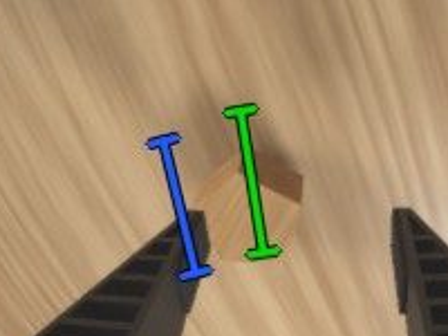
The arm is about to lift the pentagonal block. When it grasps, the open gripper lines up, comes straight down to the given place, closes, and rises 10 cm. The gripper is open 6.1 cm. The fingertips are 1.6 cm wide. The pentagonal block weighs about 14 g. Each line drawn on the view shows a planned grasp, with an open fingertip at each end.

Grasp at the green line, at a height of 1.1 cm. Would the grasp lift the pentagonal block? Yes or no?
Yes
